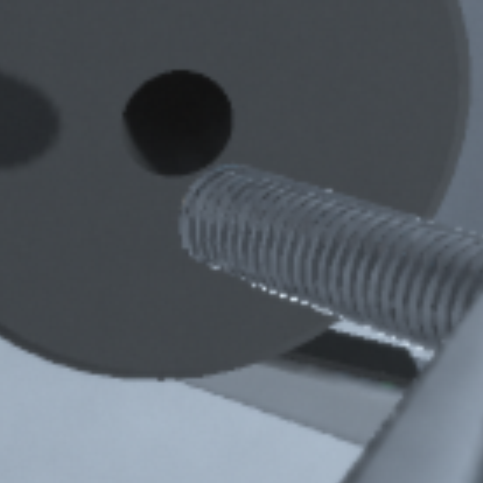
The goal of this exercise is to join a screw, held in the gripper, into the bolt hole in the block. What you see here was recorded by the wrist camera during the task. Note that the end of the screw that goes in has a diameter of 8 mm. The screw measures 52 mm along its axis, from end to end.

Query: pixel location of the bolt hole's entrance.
[177, 123]

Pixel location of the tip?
[222, 213]

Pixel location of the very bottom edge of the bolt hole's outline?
[177, 176]

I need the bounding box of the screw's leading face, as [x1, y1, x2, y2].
[176, 163, 266, 264]

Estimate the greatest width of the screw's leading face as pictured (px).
105 px

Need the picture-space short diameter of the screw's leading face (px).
83 px

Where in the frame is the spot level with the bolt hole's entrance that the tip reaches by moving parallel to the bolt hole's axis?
[214, 159]

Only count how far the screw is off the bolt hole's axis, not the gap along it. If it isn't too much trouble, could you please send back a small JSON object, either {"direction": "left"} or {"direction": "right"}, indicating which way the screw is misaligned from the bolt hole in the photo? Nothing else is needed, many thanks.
{"direction": "right"}

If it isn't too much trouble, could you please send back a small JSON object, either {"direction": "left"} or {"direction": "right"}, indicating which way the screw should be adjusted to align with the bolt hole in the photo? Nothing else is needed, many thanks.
{"direction": "left"}

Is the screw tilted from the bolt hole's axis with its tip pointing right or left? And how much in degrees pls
Left, 28°

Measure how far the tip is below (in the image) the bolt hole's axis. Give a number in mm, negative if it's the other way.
+3.4
